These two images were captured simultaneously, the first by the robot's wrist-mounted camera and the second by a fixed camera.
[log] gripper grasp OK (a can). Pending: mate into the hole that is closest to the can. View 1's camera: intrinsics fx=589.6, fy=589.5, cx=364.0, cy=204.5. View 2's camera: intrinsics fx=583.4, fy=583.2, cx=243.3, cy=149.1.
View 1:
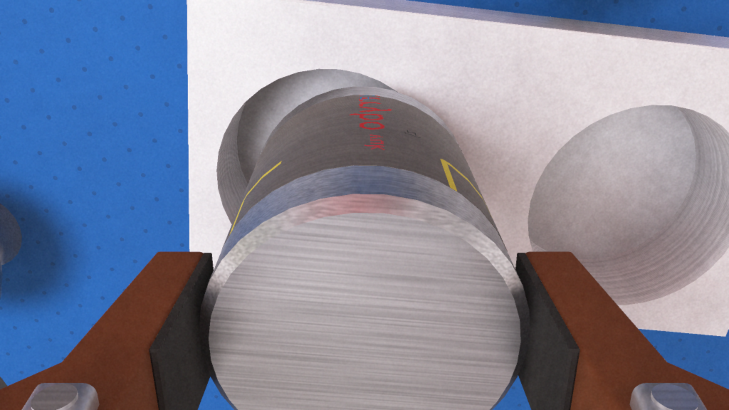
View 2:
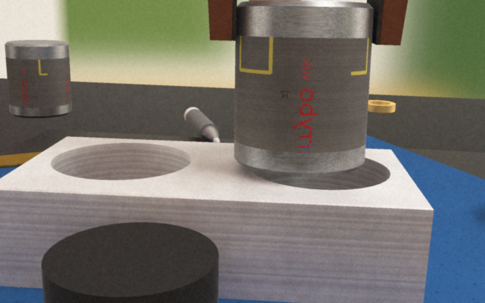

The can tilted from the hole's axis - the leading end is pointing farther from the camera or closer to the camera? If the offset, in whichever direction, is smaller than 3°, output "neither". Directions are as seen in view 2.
neither
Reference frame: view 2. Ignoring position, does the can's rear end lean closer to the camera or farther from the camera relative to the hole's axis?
Farther
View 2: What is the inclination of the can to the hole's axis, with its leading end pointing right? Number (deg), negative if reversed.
1
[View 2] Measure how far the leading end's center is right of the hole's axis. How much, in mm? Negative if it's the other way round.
-8
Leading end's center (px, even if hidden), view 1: (361, 187)
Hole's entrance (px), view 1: (329, 181)
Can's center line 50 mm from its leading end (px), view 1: (364, 300)
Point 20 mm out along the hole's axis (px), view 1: (325, 213)
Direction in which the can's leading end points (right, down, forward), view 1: [-0.01, -0.44, 0.90]
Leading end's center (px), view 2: (298, 161)
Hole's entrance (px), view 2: (318, 167)
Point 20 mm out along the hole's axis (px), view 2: (321, 120)
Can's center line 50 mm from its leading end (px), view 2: (302, 39)
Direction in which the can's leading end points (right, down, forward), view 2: [-0.02, 0.98, 0.21]
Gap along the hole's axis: 2 mm
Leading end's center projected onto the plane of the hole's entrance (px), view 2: (298, 167)
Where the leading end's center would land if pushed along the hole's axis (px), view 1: (361, 183)
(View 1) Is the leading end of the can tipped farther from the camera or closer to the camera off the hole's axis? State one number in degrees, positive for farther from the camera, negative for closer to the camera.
-2
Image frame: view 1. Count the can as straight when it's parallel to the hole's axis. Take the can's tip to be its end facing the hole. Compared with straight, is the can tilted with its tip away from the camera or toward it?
It's tilted with its tip toward the camera.
